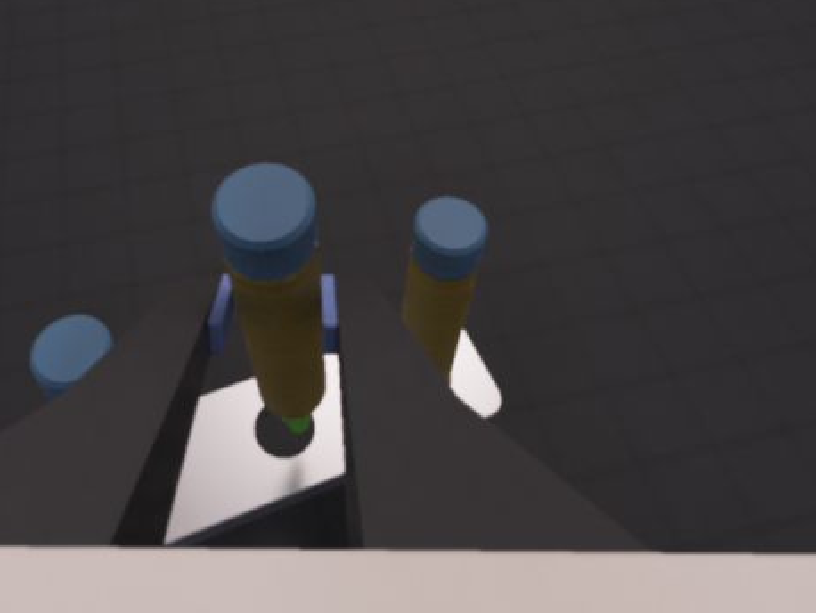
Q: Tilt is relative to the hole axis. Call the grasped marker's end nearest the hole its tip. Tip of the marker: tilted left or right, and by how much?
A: Right by 2°
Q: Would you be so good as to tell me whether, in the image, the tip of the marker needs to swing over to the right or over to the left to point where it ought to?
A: It needs to swing 2° over to the left.
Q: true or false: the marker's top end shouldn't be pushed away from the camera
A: false
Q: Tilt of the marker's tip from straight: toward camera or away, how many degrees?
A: Away, 5°
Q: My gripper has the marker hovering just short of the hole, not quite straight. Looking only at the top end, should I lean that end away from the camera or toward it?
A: Away from the camera.
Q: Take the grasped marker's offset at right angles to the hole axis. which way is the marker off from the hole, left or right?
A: right
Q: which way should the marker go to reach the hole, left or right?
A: left
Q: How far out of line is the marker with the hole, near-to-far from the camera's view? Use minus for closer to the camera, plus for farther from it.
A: -5.0 mm
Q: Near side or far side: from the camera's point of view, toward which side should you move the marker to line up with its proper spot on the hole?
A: Far side
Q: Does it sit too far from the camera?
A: No.
